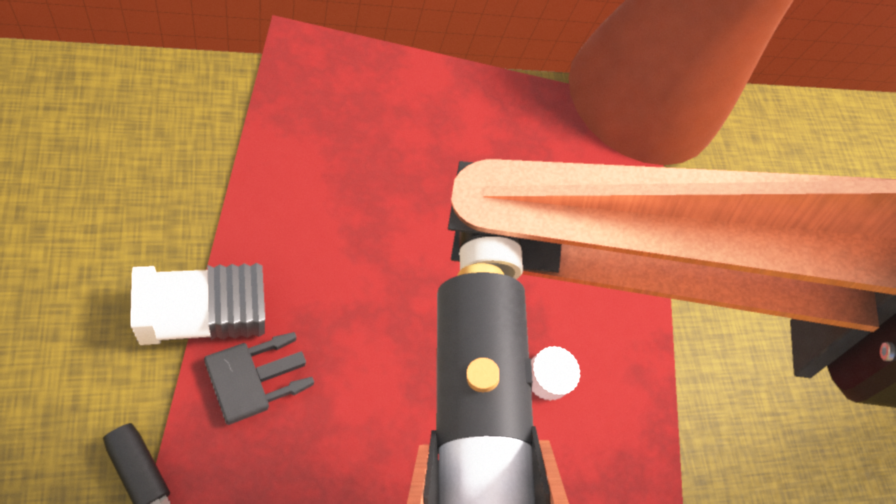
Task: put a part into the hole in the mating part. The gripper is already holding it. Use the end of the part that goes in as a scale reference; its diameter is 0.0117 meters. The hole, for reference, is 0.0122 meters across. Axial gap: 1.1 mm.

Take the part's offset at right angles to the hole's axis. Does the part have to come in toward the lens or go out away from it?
out

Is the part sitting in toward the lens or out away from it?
in

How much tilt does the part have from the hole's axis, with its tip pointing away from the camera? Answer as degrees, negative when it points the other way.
3

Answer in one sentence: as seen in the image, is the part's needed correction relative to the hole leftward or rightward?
Its needed correction is rightward.

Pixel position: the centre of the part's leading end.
(480, 274)

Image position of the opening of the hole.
(491, 273)

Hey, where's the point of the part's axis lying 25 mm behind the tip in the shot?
(482, 367)

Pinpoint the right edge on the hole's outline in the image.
(515, 272)

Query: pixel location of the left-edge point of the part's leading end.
(458, 275)

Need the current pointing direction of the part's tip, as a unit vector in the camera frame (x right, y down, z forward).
[0.00, -0.86, 0.51]

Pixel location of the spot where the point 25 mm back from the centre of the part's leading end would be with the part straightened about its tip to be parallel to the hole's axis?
(484, 369)

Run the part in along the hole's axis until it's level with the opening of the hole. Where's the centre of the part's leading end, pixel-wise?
(480, 270)
